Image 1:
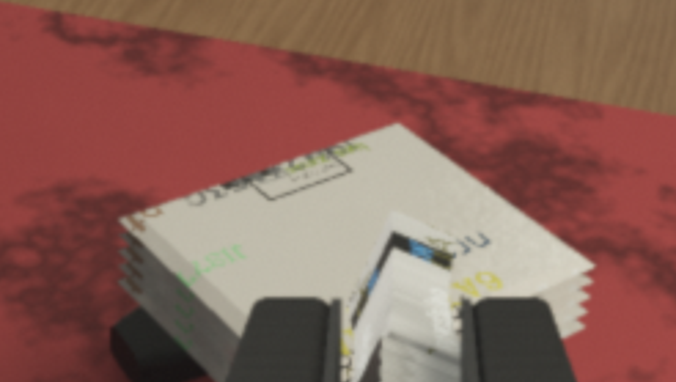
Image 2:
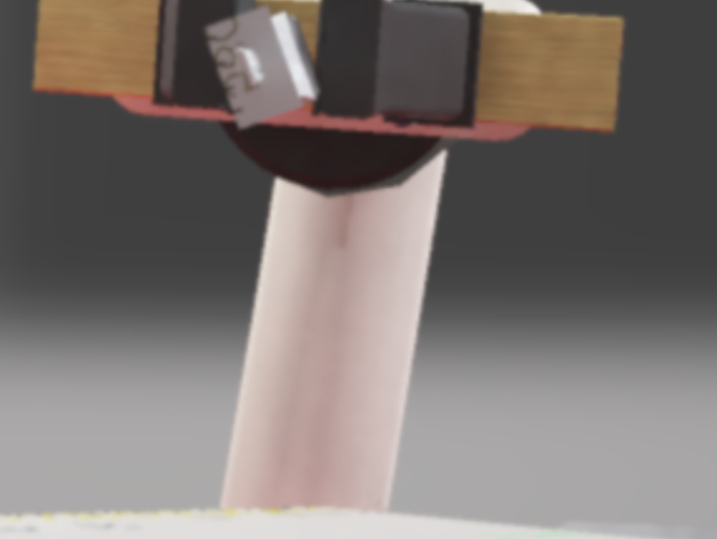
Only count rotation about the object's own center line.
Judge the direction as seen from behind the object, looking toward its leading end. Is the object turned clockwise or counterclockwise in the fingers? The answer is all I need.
Clockwise

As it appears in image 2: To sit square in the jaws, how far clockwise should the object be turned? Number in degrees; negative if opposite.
+24

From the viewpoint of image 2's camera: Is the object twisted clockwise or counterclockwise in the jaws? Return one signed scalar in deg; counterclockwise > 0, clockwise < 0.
+24

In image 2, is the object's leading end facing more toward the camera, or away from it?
Toward
